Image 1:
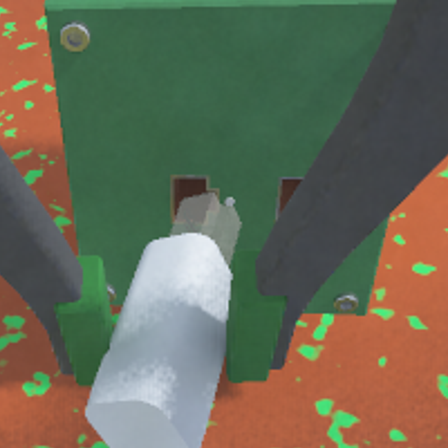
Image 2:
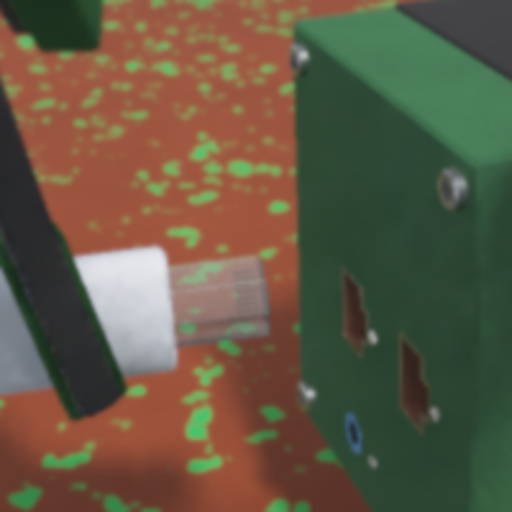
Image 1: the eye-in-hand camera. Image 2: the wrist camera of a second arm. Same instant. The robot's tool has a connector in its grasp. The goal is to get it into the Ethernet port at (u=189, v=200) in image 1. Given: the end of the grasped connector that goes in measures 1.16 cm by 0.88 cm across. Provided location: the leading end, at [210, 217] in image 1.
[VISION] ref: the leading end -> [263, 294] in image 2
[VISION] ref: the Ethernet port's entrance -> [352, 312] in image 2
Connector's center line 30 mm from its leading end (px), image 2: [71, 320]
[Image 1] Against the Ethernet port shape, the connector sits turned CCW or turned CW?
CCW
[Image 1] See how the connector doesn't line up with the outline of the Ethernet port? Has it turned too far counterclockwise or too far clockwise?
counterclockwise
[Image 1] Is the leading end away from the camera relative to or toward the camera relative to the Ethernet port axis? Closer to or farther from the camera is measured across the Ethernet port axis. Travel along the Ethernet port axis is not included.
Toward
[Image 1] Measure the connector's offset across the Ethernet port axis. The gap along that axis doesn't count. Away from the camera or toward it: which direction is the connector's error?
Toward the camera.
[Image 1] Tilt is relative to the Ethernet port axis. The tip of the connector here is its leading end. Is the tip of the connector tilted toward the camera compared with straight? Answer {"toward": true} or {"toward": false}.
{"toward": true}
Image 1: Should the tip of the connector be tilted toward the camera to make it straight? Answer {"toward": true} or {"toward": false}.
{"toward": false}
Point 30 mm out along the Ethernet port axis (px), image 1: [179, 299]
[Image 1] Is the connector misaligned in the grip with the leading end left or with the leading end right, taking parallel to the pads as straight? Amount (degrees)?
Right, 14.8°
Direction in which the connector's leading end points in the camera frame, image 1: [0.29, -0.75, 0.60]
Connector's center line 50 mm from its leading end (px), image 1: [143, 428]
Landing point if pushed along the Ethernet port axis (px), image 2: [364, 274]
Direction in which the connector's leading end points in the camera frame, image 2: [0.98, -0.10, 0.15]
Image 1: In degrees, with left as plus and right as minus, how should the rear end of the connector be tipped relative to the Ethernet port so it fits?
-8.8°
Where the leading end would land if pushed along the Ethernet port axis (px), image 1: [214, 163]
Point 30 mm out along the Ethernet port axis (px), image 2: [178, 348]
